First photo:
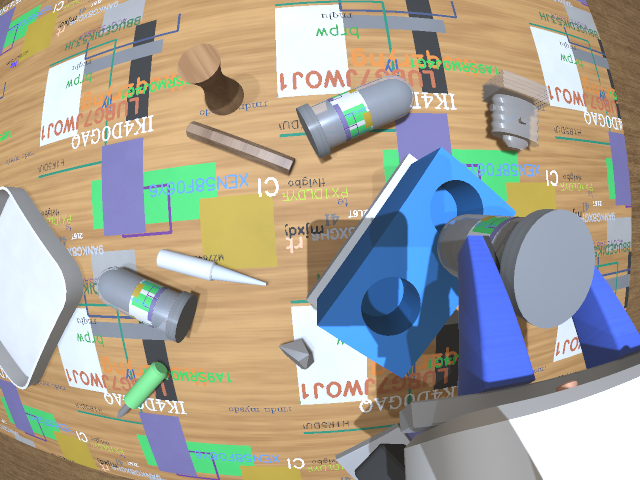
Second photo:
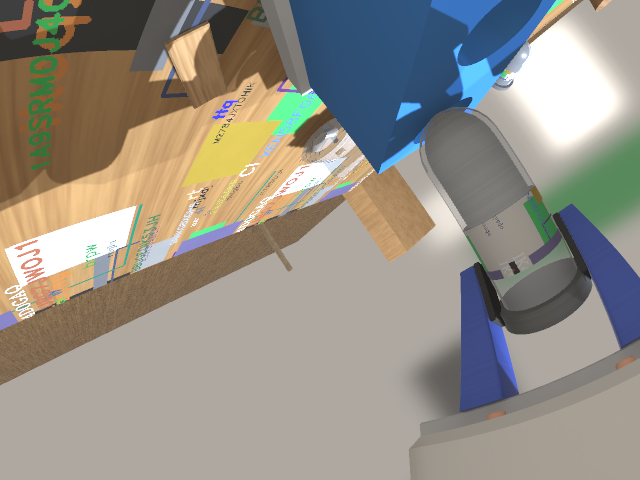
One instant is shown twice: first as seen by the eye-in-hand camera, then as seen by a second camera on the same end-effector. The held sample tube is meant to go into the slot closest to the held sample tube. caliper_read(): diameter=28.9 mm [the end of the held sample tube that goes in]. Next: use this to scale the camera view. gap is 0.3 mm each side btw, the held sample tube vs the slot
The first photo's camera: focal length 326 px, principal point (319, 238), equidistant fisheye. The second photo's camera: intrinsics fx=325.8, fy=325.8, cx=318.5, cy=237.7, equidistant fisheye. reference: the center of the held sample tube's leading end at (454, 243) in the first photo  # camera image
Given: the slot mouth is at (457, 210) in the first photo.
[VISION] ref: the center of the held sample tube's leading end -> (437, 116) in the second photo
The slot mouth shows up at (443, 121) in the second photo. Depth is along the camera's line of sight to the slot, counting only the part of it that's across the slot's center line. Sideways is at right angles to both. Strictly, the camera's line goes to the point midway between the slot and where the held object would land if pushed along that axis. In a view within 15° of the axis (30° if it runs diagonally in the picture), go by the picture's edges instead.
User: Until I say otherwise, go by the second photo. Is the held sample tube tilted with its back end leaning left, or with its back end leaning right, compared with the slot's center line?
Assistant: left
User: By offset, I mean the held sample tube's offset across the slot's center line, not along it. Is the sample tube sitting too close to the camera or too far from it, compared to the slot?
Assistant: Too close
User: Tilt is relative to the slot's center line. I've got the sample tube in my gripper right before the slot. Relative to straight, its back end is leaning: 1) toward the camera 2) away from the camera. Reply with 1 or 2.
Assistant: 1
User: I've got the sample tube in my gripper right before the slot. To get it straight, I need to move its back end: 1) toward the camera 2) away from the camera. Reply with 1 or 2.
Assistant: 2
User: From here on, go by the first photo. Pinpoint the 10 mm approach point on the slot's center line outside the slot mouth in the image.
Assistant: (466, 209)
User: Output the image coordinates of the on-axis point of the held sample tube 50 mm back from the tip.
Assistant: (514, 258)
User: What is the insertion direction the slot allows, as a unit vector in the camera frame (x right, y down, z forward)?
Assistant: [-0.01, -0.06, 1.00]
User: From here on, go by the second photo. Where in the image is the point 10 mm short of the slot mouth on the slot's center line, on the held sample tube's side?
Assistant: (459, 141)
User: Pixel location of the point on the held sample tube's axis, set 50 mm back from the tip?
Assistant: (519, 244)
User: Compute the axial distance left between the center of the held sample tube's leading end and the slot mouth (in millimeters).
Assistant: 0.3 mm
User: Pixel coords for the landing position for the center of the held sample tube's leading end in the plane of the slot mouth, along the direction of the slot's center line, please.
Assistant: (436, 115)
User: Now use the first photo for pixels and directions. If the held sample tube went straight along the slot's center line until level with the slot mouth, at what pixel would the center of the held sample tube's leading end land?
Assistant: (454, 243)
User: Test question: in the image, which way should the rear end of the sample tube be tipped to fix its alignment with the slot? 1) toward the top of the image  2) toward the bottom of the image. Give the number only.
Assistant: 1
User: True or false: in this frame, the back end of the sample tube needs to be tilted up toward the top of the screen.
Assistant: True
